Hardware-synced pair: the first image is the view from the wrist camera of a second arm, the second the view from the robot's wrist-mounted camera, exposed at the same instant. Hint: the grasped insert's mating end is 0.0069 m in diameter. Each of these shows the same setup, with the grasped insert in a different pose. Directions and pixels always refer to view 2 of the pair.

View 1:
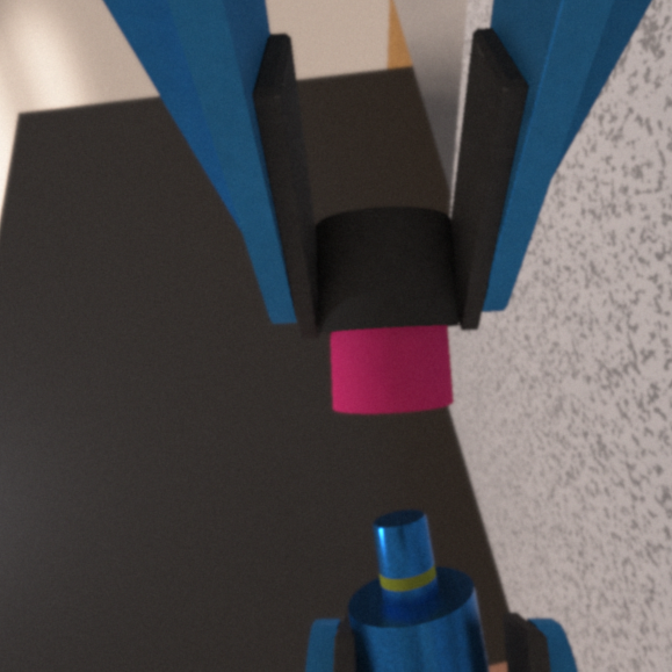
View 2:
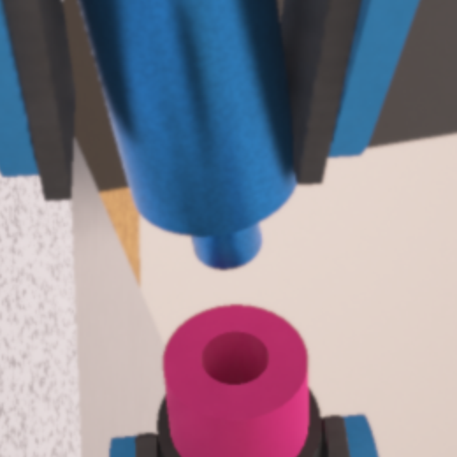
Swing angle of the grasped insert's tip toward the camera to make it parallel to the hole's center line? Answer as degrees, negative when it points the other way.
3

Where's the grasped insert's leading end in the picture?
x=228, y=246

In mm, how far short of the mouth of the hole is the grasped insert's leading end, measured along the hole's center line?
14.1 mm

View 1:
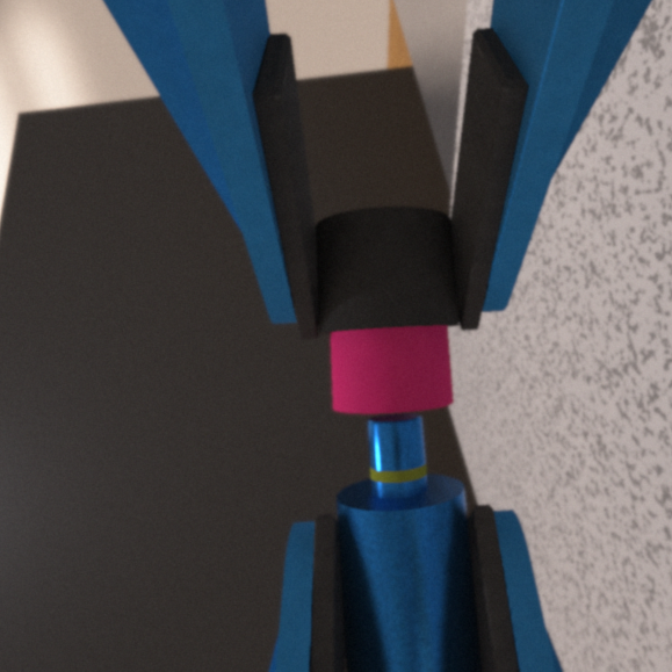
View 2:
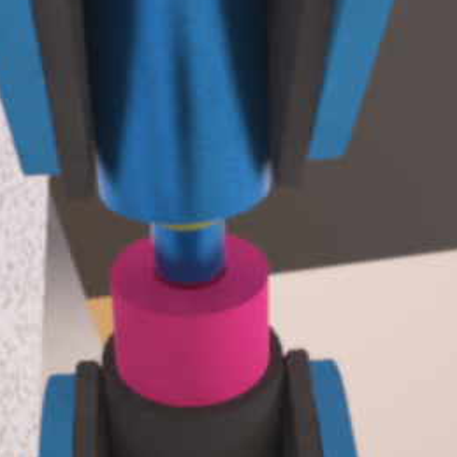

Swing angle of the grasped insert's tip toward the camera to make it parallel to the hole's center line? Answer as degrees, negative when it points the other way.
1

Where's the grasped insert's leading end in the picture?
x=190, y=263

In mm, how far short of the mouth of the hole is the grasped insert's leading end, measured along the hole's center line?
1.4 mm

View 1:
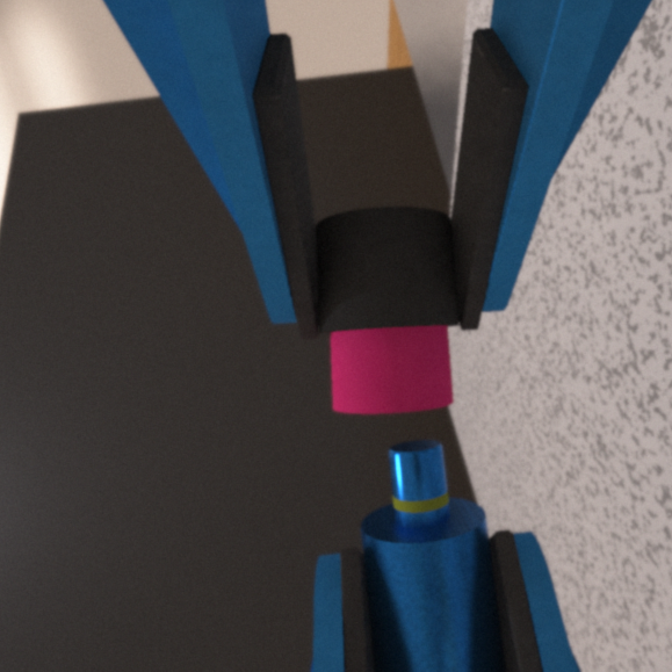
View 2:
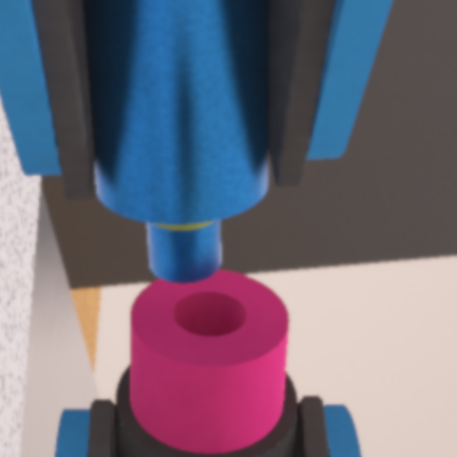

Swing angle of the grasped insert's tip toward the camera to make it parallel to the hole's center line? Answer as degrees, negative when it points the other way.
0

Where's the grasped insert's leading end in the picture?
x=185, y=263

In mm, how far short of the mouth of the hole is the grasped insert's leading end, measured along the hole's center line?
5.3 mm

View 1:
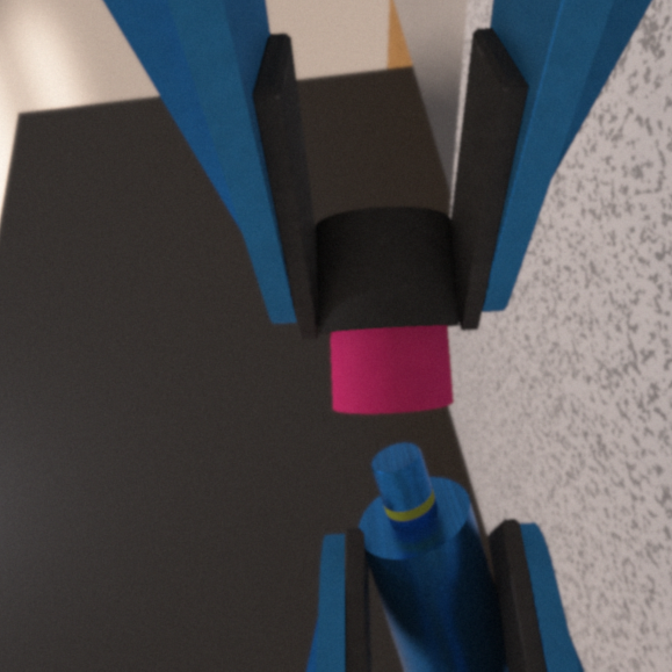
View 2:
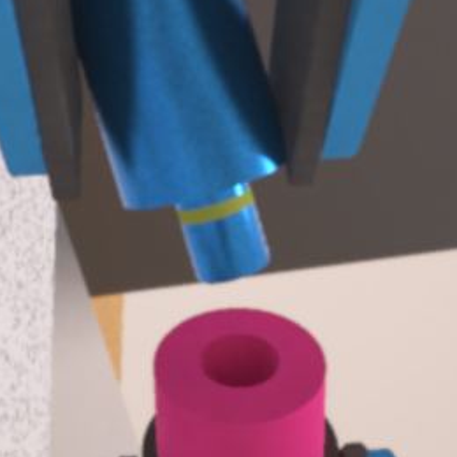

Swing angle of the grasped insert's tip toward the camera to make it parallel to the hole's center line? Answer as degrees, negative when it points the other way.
-16

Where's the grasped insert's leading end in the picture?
x=234, y=269

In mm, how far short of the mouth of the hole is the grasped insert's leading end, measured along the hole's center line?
7.2 mm
